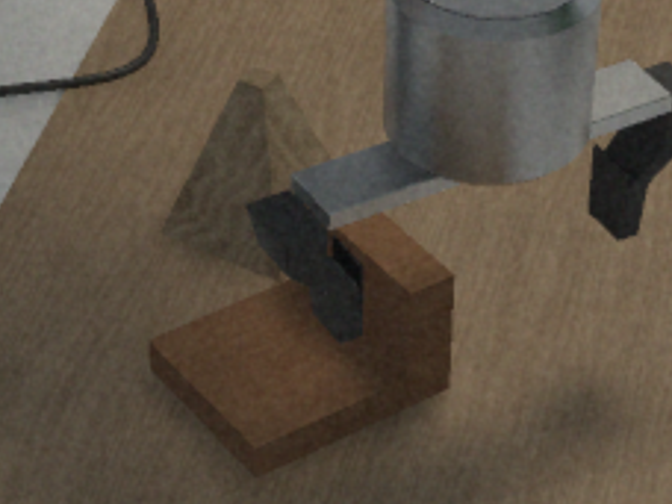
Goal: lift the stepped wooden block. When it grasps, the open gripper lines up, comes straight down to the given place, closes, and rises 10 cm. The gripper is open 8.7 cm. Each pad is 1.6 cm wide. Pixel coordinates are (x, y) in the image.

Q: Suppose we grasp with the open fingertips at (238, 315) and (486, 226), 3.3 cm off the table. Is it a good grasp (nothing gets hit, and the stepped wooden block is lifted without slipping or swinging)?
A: Yes.
